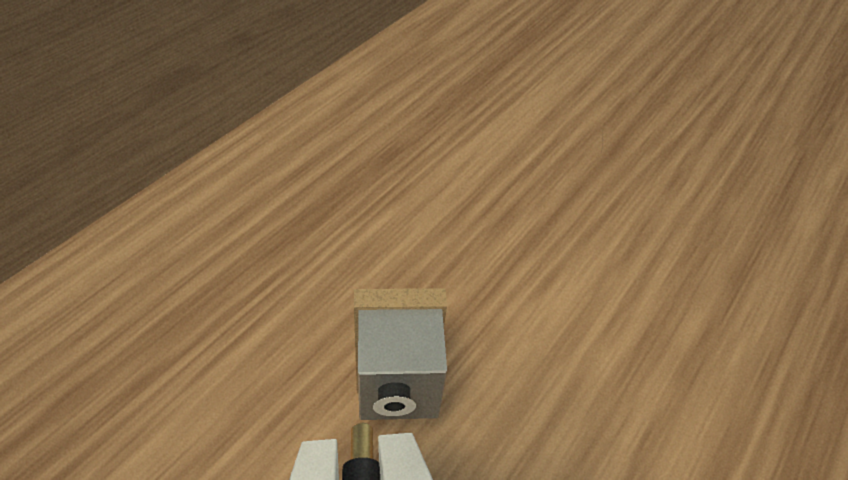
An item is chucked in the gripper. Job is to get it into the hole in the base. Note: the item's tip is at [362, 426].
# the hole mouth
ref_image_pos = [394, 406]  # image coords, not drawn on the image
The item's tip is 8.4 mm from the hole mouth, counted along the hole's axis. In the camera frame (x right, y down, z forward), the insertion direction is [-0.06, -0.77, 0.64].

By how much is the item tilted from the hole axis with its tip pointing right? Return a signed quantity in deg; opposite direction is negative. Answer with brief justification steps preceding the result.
Tip at [362, 426]
10 mm back along its center line: [361, 463]
If it were straight, that would be at [361, 465]
The difference has a component of 0.2 px right
At about 4.17 px/mm, that's 0.2 / 4.17 = 0.0 mm
Its back end leans asin(0.0 / 10) = 0° that way
So: 0

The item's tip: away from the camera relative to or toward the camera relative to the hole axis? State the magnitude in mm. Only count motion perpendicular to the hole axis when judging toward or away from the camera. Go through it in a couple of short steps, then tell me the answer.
Tip at [362, 426], hole at [394, 406]
Gap along the axis ≈ 8.4 mm
Pushed straight in, it lands at [362, 396]
Its miss has a component of 11.3 px toward the camera
Scale that way ≈ 1.72 px/mm
Offset = 11.3 / 1.72 = 6.6 mm
So: toward, 6.6 mm

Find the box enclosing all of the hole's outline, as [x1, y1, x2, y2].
[383, 401, 405, 411]

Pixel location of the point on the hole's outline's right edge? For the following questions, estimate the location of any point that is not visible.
[405, 406]

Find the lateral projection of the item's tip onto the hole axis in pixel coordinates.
[395, 436]
